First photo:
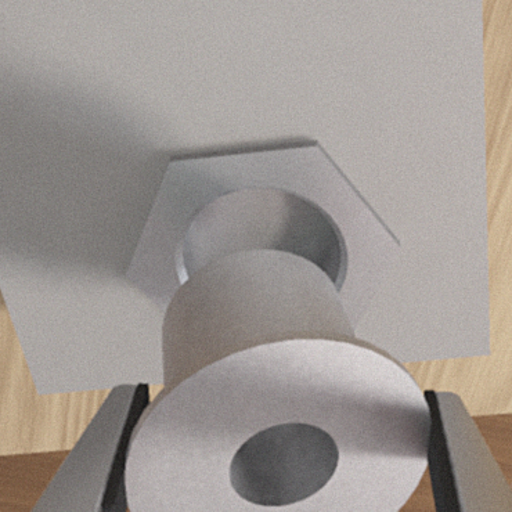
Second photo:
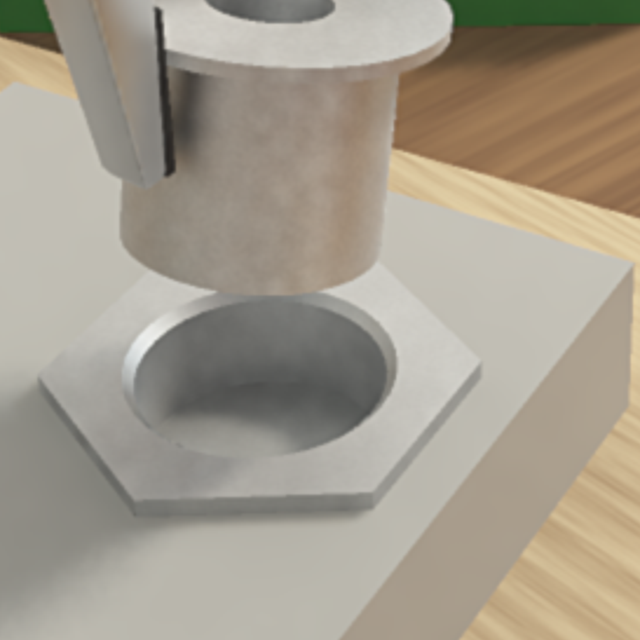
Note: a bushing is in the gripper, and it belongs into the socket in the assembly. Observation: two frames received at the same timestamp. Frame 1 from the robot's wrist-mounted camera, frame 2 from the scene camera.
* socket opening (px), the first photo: (261, 262)
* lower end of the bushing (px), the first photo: (253, 327)
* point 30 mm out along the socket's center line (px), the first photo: (250, 358)
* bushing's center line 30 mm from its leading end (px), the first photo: (281, 452)
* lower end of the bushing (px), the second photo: (251, 236)
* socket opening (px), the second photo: (260, 367)
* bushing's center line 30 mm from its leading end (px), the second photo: (268, 20)
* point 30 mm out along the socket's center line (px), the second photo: (247, 183)
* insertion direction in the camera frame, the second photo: [0.01, 0.85, 0.53]
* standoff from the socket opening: 22 mm
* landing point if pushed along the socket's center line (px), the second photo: (259, 367)
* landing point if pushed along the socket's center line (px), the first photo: (261, 261)

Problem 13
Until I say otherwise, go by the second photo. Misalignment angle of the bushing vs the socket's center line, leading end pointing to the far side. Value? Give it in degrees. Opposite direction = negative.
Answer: -10

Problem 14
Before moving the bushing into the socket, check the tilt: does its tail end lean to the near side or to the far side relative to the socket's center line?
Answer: far side

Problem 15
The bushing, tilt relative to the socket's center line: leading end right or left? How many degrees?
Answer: left, 8 degrees

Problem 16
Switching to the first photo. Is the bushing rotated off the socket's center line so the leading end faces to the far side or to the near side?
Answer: far side
